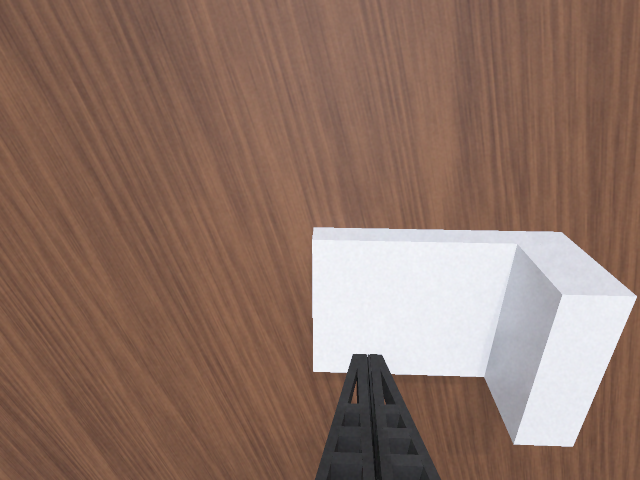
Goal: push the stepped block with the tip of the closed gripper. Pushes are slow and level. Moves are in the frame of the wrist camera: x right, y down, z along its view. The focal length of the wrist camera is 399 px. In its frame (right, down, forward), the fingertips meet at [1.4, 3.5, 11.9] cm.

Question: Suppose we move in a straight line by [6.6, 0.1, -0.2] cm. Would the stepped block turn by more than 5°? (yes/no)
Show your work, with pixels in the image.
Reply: The push goes from [366, 359] to [594, 365].
In the image, it goes mostly right.
The center of mass is at [470, 320]. Projected to the push's height, it's at [491, 362].
The push's line passes through the center of mass.
Pushing right, through the center of mass, slides it with almost no turn.
Answer: no
